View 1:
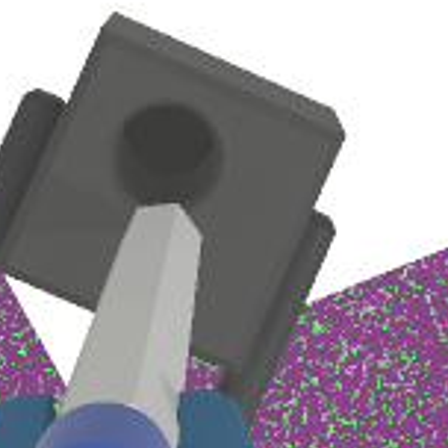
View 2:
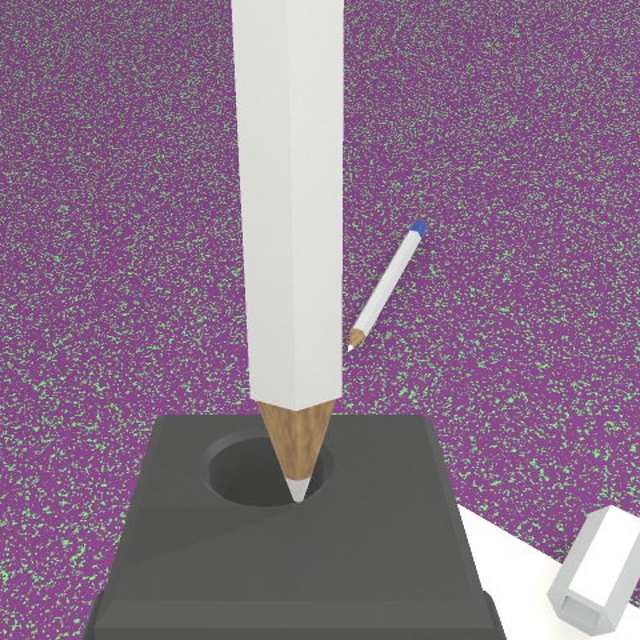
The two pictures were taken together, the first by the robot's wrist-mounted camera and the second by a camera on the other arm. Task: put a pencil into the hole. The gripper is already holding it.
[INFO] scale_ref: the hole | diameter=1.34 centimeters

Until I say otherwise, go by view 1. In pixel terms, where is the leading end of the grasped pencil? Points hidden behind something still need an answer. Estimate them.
(165, 223)
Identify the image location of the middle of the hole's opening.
(164, 158)
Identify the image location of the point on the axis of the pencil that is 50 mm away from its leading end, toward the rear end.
(145, 303)
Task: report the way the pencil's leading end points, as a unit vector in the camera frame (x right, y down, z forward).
[-0.06, 0.02, 1.00]
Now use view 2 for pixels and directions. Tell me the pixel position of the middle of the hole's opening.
(266, 463)
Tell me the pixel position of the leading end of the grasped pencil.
(298, 499)
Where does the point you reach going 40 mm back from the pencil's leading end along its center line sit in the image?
(289, 96)
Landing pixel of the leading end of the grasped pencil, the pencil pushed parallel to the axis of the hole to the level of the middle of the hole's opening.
(298, 505)
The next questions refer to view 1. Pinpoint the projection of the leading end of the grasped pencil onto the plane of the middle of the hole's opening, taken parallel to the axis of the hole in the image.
(165, 221)
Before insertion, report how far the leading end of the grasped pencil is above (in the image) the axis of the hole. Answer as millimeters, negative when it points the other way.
-8
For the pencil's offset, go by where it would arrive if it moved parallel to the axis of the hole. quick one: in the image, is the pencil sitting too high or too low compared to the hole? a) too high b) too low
b
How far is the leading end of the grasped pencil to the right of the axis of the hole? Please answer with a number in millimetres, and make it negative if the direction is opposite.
0
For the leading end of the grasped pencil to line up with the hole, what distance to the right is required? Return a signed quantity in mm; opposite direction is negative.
0
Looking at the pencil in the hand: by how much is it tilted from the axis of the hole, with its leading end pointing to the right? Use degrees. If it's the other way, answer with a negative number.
0
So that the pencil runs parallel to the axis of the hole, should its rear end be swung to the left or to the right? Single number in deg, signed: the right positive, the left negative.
0
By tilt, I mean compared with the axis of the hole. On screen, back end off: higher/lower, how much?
Higher, 2°
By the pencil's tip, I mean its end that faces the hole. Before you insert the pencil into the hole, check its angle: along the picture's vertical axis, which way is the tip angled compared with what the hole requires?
Down
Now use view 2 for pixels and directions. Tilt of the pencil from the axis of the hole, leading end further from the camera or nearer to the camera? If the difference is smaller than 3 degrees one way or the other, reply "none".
none
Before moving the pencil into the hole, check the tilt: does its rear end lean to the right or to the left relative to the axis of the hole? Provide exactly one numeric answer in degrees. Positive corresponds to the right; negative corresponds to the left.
-1
